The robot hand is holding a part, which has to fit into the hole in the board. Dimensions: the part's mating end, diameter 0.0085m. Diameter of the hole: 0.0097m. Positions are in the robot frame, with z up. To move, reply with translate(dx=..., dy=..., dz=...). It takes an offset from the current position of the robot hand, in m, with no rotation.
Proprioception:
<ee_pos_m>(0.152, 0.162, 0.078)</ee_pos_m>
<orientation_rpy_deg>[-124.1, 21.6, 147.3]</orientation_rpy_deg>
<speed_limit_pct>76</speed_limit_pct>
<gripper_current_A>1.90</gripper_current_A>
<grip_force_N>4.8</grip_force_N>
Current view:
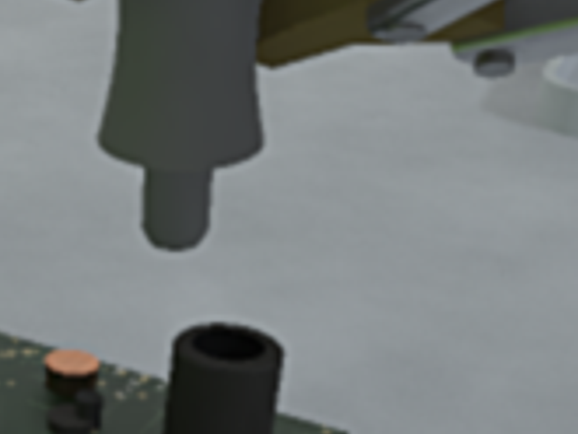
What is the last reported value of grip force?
4.8 N
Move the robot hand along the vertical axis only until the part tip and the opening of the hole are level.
translate(dx=0.000, dy=0.000, dz=-0.016)
